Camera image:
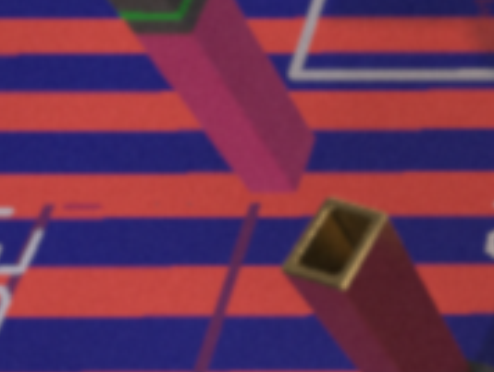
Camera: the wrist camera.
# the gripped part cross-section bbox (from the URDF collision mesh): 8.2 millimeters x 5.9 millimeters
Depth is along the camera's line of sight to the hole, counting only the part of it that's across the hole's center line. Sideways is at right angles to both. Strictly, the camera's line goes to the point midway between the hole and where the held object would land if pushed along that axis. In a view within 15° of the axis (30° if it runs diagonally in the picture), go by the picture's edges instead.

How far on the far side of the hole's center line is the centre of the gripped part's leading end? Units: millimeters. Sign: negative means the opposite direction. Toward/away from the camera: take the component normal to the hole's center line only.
0.2

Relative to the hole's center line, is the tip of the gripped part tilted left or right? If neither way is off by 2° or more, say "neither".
neither

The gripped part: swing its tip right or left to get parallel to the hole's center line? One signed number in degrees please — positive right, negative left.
0

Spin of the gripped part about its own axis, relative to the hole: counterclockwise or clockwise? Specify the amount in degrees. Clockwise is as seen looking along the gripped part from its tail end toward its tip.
Counterclockwise, 16°

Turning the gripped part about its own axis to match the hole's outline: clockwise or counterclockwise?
Clockwise
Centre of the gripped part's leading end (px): (283, 164)
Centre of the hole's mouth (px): (334, 240)
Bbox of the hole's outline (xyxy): [293, 206, 372, 276]
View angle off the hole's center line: 34°
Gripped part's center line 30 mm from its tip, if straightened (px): (178, 6)
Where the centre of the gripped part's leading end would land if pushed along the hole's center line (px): (332, 240)
